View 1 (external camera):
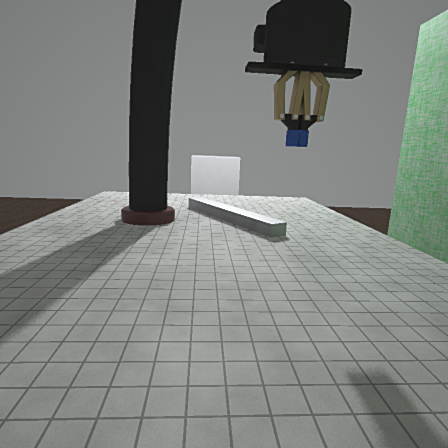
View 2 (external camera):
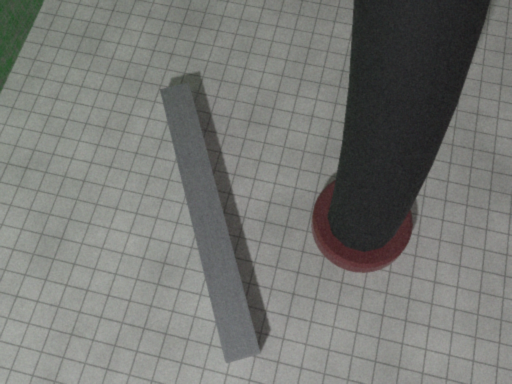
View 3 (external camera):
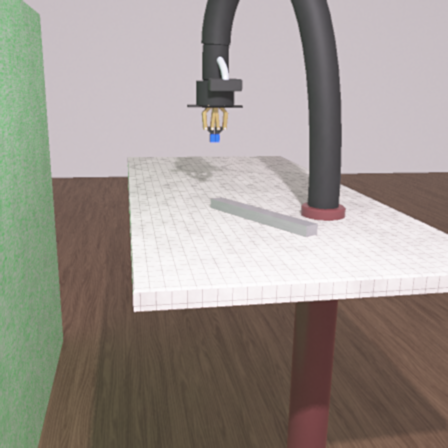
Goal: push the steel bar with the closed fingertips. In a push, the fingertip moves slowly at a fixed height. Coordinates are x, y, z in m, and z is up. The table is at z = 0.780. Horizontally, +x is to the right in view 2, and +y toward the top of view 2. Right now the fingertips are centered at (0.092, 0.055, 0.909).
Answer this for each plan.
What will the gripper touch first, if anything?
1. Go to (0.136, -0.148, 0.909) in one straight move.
Nothing
